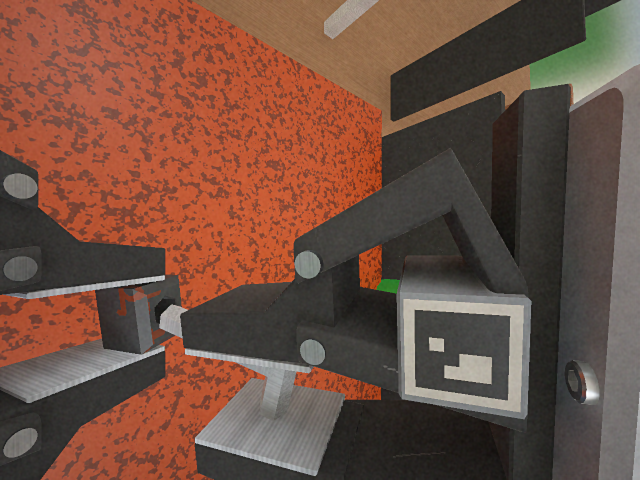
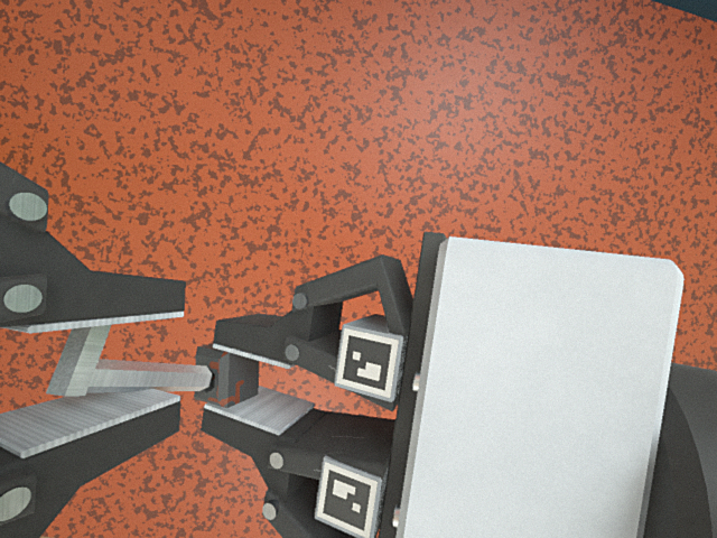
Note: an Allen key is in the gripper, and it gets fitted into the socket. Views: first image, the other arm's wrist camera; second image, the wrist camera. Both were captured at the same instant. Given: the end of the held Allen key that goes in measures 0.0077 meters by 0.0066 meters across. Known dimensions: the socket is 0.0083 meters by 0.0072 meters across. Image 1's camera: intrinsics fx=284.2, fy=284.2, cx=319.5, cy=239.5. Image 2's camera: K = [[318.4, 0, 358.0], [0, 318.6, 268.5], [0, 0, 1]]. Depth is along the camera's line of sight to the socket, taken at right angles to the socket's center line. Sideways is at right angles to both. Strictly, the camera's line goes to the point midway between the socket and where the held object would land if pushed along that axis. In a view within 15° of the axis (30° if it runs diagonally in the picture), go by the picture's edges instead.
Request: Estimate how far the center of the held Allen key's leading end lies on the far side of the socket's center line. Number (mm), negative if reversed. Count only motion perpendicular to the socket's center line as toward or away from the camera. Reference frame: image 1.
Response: -0.6
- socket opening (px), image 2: (206, 379)
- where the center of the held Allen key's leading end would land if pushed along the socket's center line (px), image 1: (163, 315)

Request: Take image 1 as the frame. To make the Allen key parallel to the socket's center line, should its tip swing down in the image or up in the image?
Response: down

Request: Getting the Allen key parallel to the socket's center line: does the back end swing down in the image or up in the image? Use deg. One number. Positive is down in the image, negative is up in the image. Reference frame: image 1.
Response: -15
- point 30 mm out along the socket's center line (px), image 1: (260, 317)
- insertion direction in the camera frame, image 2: [0.43, 0.04, 0.90]
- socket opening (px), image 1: (166, 310)

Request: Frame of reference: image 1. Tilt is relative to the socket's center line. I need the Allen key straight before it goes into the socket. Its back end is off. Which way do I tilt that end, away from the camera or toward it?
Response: Toward the camera.
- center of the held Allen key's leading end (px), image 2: (204, 378)
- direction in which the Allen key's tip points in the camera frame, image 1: [-0.93, -0.27, 0.27]
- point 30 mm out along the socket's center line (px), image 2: (99, 413)
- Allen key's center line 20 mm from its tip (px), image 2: (143, 376)
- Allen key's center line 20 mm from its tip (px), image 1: (228, 342)
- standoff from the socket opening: 1.8 mm
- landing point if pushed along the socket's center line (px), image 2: (209, 376)
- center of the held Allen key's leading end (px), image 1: (168, 316)
